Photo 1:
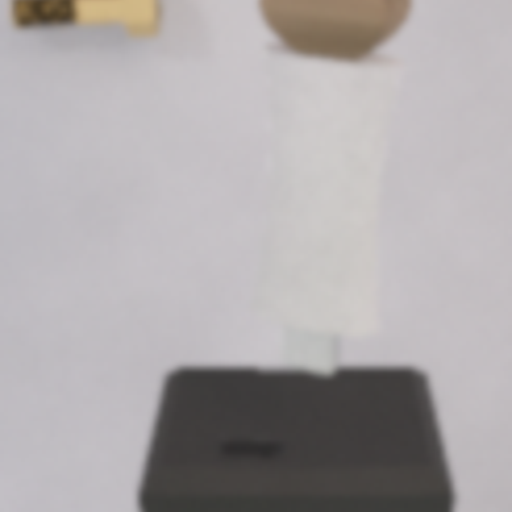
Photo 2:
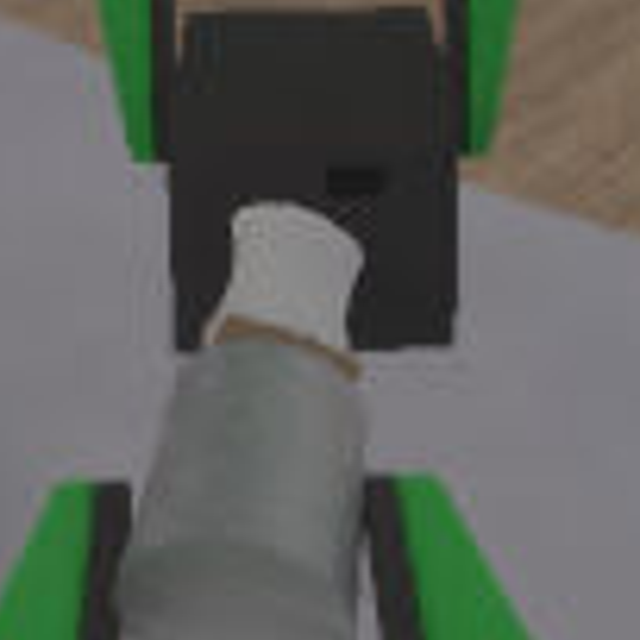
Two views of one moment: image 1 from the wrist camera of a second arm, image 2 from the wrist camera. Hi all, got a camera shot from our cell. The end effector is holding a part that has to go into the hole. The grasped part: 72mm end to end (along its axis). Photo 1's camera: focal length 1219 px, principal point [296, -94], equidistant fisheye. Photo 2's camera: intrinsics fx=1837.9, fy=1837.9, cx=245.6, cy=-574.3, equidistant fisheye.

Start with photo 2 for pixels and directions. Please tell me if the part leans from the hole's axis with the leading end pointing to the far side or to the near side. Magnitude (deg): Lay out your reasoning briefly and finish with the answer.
Leading end at [300, 221]
50 mm back along its center line: [261, 460]
If it were straight, that would be at [304, 466]
The difference has a component of 7.4 px to the near side
At about 10.78 px/mm, that's 7.4 / 10.78 = 0.7 mm
Its tail end leans asin(0.7 / 50) = 1° that way, so its leading end points to the far side
So: far side, 1 degree

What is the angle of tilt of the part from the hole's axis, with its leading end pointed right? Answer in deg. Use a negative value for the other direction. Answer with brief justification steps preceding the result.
Leading end at [300, 221]
50 mm back along its center line: [261, 460]
If it were straight, that would be at [304, 466]
The difference has a component of 42.6 px left
At about 13.19 px/mm, that's 42.6 / 13.19 = 3.2 mm
Its tail end leans asin(3.2 / 50) = 4° that way, so its leading end points right
So: 4
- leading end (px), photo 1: [309, 363]
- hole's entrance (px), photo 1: [251, 446]
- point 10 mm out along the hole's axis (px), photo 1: [250, 360]
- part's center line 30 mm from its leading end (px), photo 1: [331, 73]
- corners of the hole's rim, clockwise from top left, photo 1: [221, 437], [282, 438], [282, 455], [219, 455]
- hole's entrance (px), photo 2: [356, 183]
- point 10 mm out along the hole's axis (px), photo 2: [359, 219]
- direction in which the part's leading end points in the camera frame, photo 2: [0.09, 0.04, 1.00]
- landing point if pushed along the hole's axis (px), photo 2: [300, 187]
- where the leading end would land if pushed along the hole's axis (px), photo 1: [309, 445]
